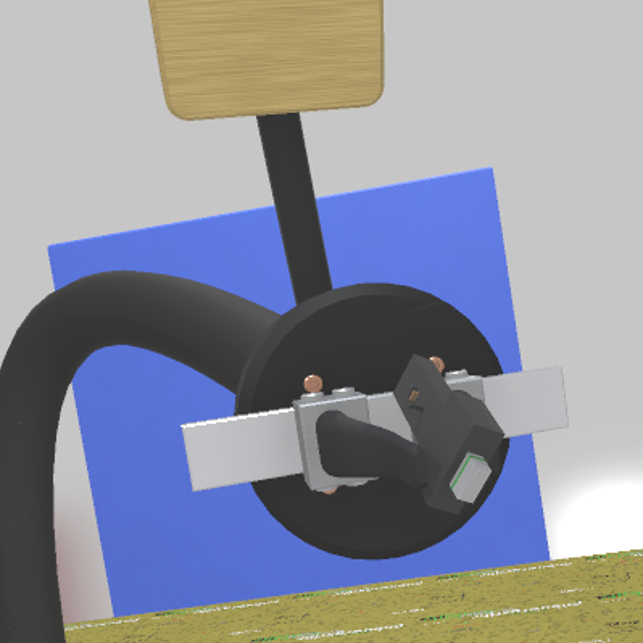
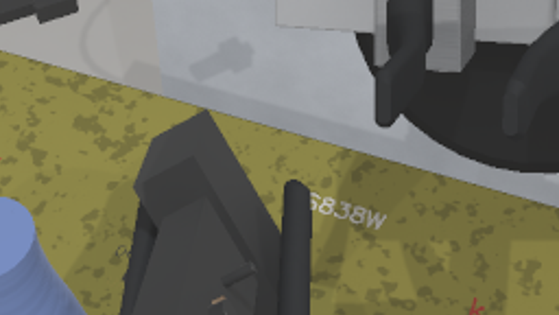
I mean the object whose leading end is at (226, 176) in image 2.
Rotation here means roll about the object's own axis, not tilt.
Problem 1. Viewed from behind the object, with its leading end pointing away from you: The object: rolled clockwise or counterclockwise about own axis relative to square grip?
counterclockwise
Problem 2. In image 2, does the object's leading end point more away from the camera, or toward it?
away
